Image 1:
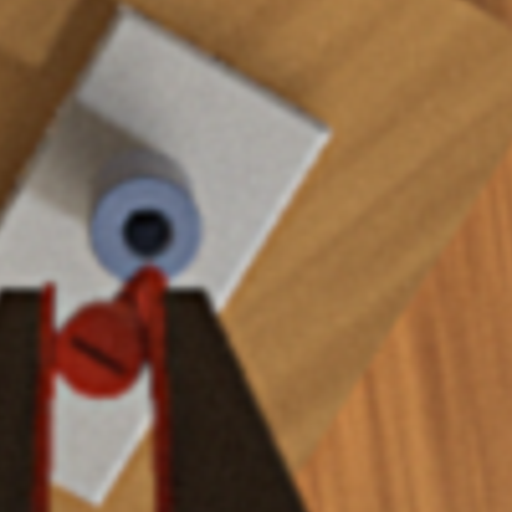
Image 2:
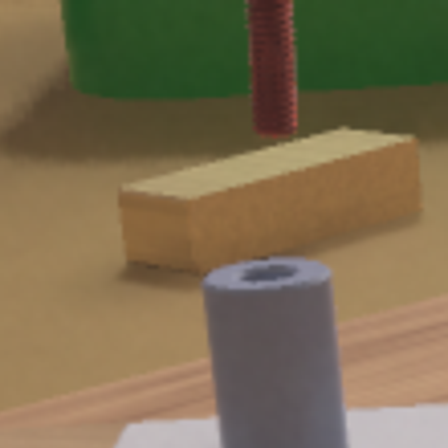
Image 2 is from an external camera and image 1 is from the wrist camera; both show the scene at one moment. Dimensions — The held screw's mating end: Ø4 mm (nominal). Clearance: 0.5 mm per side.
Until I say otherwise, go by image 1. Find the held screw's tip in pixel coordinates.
(149, 284)

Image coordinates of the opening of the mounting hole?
(145, 232)

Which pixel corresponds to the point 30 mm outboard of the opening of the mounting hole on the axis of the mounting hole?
(154, 308)

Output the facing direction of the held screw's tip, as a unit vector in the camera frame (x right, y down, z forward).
[0.19, -0.21, 0.96]

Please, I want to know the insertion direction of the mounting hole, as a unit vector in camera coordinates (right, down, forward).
[0.00, -0.23, 0.97]

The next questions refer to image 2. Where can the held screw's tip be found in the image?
(275, 129)

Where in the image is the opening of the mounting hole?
(266, 273)

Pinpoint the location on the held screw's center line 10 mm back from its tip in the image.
(270, 15)

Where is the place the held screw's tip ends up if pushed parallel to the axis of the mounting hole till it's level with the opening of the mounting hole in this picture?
(290, 268)

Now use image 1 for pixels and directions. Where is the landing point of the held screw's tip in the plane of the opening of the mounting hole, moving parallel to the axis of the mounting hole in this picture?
(146, 255)

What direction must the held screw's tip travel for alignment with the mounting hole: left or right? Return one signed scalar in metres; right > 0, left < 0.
0.0000

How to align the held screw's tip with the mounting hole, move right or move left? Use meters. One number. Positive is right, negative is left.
0.0000

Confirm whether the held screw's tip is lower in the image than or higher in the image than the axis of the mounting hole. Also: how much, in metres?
Lower, 0.0024 m

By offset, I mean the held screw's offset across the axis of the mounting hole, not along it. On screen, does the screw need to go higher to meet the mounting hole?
Yes

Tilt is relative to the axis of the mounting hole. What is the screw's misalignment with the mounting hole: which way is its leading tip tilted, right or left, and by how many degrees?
Right, 11 degrees

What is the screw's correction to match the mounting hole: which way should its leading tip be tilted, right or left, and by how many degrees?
Left, 11 degrees

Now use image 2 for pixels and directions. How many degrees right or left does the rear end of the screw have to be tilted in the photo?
3° left.
